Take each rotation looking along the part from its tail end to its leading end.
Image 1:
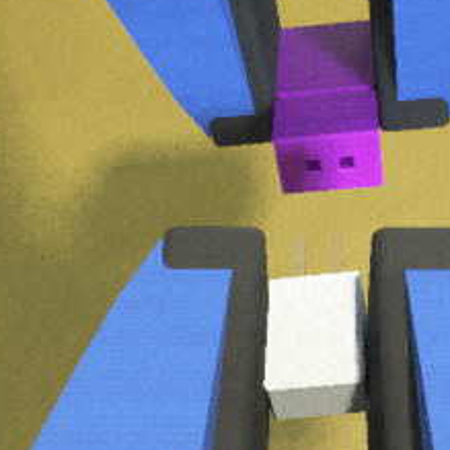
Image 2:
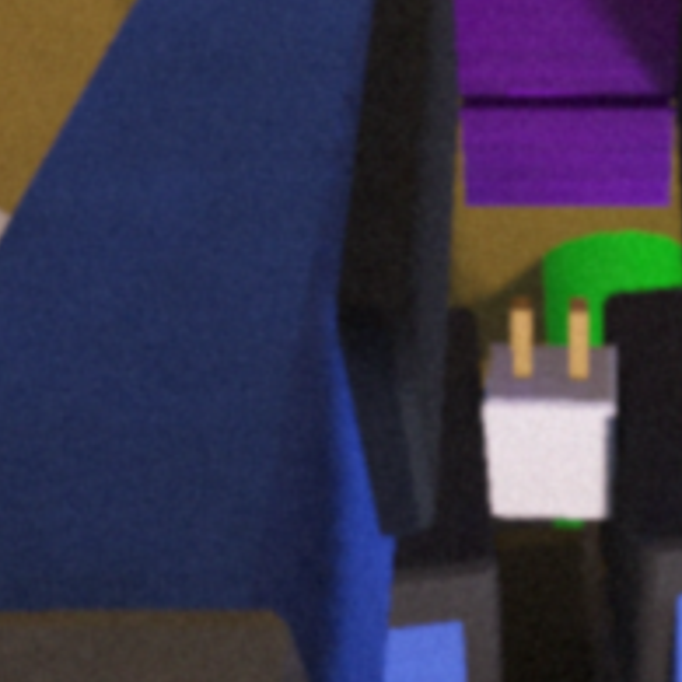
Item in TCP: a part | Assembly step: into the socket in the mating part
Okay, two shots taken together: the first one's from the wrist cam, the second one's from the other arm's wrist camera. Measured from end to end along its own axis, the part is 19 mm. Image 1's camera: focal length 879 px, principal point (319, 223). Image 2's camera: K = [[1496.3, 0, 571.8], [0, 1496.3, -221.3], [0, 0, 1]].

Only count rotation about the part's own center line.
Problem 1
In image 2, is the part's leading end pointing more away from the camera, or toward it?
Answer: toward
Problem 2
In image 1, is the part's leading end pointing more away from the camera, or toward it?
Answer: away
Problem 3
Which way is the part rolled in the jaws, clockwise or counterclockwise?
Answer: counterclockwise
